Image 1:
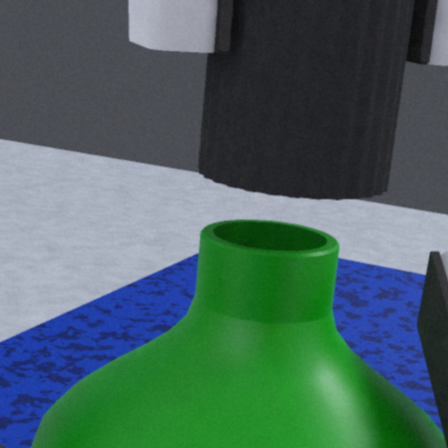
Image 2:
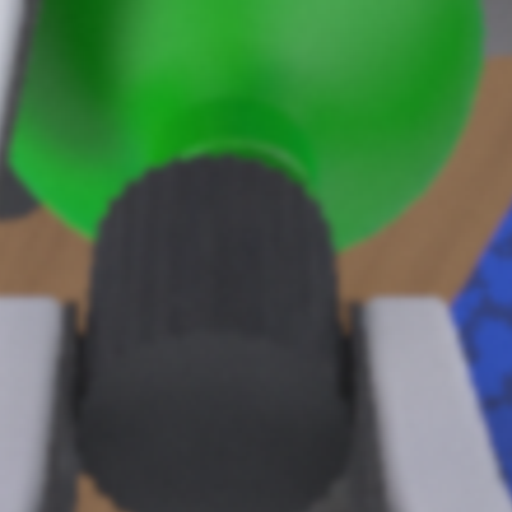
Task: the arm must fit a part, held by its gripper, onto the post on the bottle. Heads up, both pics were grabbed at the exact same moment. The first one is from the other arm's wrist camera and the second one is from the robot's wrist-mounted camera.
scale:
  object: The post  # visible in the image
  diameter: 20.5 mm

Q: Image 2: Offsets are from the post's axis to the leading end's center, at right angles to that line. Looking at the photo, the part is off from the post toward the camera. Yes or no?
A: Yes
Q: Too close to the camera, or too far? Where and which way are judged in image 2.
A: Too close.
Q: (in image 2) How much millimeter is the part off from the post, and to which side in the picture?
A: 2.2 mm to the left
